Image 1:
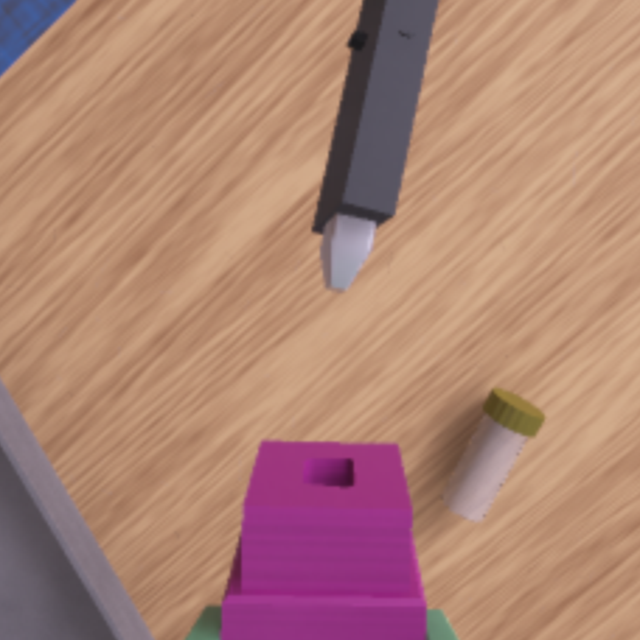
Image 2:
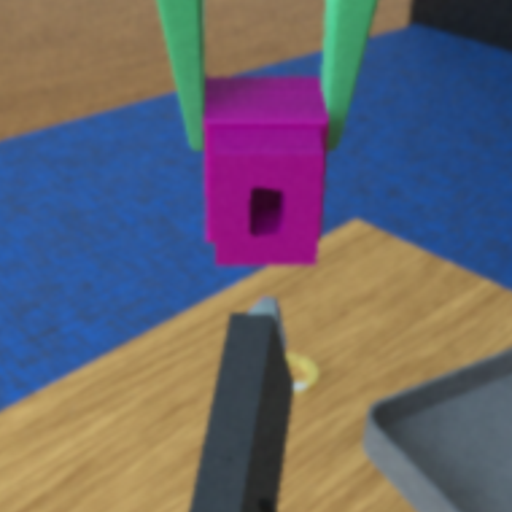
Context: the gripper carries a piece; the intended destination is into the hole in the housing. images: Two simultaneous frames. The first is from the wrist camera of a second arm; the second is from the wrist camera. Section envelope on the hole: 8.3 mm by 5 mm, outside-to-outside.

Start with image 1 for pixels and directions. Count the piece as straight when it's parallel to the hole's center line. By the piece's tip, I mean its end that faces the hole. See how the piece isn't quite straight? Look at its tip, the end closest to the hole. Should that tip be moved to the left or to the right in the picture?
Right

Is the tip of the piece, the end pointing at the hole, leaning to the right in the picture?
No

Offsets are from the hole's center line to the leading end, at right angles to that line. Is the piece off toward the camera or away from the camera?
away from the camera

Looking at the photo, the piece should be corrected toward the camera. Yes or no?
Yes

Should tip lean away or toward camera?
away

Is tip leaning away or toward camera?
toward
